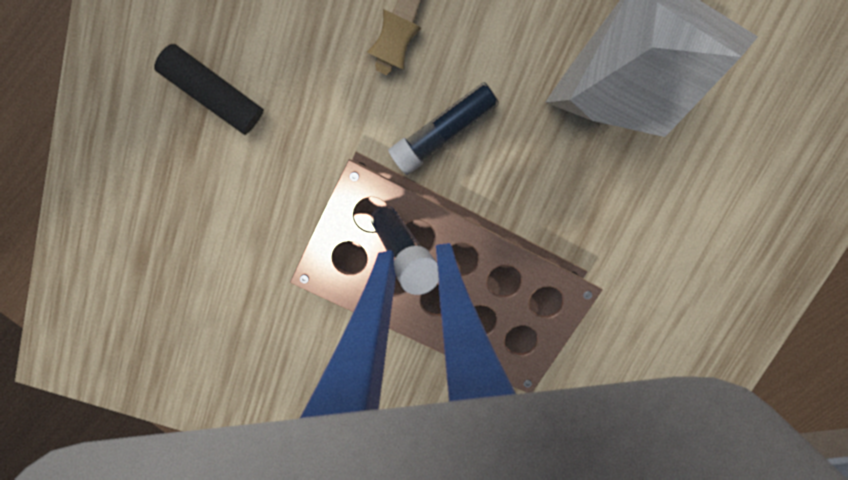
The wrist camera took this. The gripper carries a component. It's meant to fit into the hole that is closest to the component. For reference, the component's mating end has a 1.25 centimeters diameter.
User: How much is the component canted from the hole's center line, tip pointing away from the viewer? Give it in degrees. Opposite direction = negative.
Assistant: -3
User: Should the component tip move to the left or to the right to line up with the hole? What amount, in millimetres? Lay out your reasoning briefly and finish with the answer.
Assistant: Tip at (383, 217), hole at (371, 215)
Gap along the axis ≈ 2.1 mm
Pushed straight in, it lands at (383, 216)
Its miss has a component of 12.2 px to the right
Scale that way ≈ 2.24 px/mm
Offset = 12.2 / 2.24 = 5.4 mm
Final answer: 5.4 mm left
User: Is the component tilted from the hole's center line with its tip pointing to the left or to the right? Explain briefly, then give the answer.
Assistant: Tip at (383, 217)
50 mm back along its center line: (417, 272)
If it were straight, that would be at (373, 255)
The difference has a component of 48.1 px to the right
At about 2.8 px/mm, that's 48.1 / 2.8 = 17.2 mm
Its rear end leans asin(17.2 / 50) = 20° that way, so its tip points to the left
Final answer: left
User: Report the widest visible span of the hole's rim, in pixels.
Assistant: 36
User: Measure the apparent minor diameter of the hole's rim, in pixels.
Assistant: 35
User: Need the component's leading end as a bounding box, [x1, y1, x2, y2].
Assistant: [371, 205, 395, 229]
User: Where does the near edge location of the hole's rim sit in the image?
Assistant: (376, 198)
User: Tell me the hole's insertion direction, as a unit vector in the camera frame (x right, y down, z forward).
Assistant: [0.00, -0.30, 0.95]
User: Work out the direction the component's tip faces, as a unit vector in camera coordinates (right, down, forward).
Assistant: [-0.31, -0.43, 0.85]
